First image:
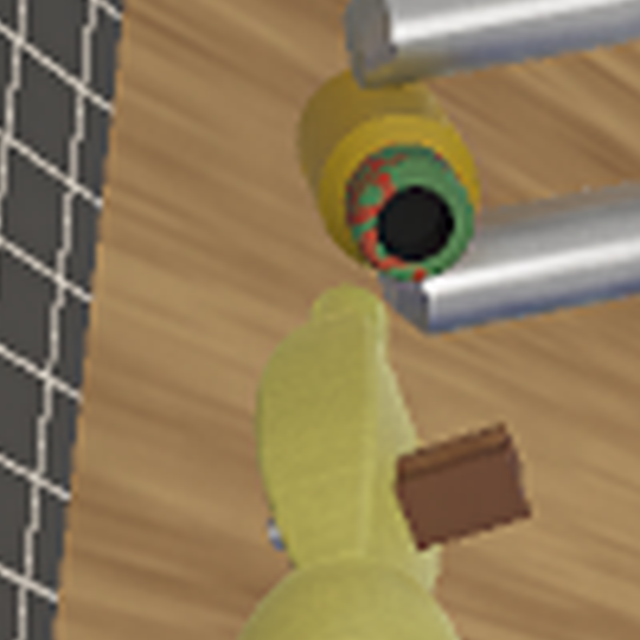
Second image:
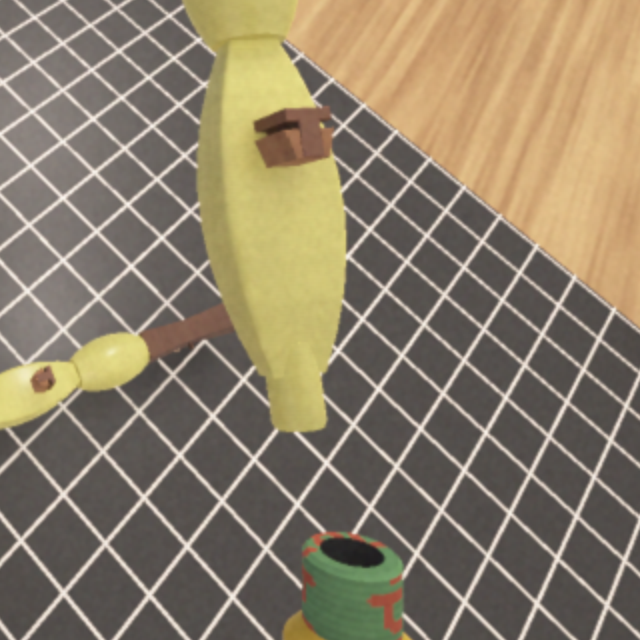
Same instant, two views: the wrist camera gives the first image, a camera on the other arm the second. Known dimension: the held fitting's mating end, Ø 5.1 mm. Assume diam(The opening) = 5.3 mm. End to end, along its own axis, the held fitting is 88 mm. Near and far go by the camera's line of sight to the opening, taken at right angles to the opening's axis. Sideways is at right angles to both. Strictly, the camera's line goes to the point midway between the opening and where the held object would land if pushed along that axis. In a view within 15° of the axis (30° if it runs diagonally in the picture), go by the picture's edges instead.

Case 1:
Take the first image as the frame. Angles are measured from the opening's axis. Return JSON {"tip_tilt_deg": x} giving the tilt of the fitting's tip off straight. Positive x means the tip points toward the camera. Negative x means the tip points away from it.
{"tip_tilt_deg": 4}

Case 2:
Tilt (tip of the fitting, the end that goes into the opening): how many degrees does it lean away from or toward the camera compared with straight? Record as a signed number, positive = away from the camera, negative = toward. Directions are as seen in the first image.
-4°

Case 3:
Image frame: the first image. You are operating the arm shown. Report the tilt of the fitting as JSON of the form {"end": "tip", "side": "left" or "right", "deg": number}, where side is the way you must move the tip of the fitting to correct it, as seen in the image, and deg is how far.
{"end": "tip", "side": "left", "deg": 9}

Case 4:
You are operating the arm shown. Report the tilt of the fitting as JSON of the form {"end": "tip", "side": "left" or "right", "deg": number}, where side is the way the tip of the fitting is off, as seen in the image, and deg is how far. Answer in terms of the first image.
{"end": "tip", "side": "right", "deg": 9}

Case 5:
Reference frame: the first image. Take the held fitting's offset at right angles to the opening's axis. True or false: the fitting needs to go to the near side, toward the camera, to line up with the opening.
True

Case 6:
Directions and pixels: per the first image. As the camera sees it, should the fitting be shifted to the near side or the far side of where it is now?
the near side

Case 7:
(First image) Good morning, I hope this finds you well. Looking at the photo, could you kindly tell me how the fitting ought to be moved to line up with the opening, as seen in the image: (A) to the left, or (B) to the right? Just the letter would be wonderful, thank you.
B

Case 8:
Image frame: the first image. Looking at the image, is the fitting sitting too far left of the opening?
Yes
